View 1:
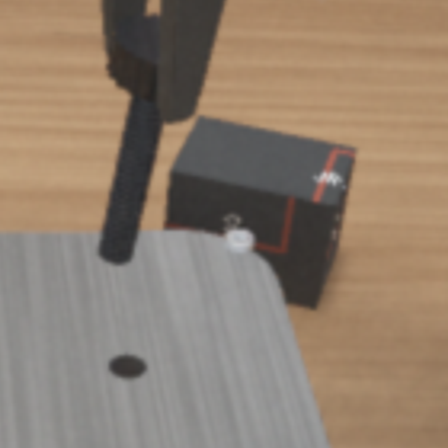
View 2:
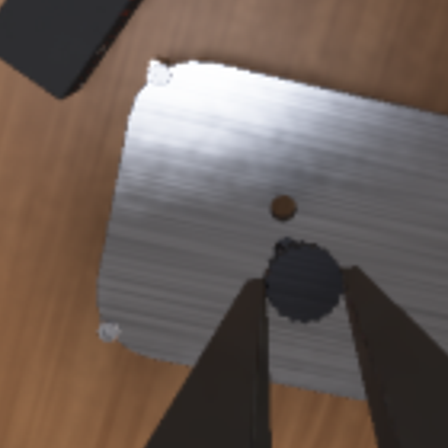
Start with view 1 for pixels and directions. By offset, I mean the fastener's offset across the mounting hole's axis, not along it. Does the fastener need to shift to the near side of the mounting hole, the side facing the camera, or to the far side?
far

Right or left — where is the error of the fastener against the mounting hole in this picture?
Left

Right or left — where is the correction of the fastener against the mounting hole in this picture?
Right

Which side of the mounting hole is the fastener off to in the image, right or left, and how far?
Left, 3.4 mm

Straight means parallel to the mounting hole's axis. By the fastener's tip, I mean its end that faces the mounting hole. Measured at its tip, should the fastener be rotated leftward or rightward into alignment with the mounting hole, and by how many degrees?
Rightward, 7°

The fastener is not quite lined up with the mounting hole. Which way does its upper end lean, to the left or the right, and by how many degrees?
To the right, 7°

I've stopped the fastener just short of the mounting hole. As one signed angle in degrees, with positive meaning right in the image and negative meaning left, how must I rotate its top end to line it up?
-7°
